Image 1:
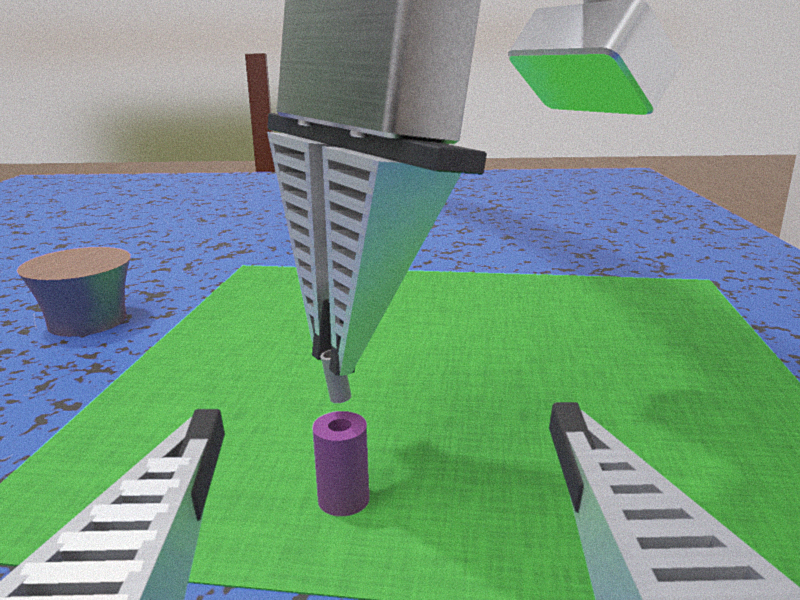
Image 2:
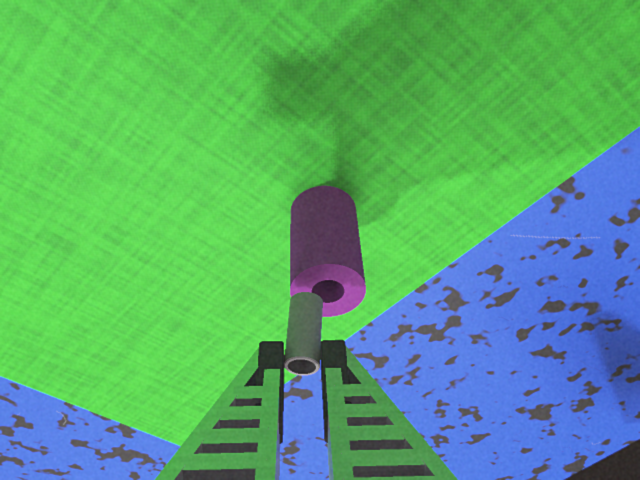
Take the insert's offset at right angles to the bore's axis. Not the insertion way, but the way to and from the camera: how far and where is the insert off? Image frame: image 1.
6.5 mm too far from the camera
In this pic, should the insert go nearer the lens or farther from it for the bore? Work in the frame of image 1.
Nearer
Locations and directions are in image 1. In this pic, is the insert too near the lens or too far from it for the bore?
Too far
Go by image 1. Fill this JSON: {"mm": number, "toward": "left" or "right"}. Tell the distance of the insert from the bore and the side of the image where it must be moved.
{"mm": 0.9, "toward": "left"}
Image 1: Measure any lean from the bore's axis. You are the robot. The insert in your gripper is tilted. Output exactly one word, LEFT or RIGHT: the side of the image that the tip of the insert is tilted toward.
RIGHT
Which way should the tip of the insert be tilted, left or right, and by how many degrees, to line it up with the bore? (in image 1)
Left, 8 degrees
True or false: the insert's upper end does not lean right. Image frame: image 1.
true
